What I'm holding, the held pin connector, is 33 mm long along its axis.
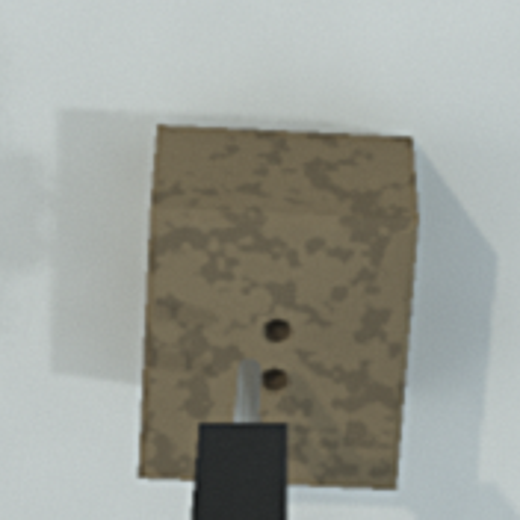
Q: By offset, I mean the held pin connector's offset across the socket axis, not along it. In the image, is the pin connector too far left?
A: Yes
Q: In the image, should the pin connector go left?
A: No
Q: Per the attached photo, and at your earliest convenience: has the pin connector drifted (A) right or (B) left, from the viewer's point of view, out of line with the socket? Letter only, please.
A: B
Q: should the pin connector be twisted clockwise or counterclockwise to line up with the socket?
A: clockwise
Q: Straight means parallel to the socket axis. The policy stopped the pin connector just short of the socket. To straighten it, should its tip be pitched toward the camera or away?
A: Its tip should be pitched toward the camera.
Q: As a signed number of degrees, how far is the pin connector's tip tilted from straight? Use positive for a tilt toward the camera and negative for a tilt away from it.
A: -2°
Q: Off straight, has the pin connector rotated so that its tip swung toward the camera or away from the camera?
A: Away from the camera
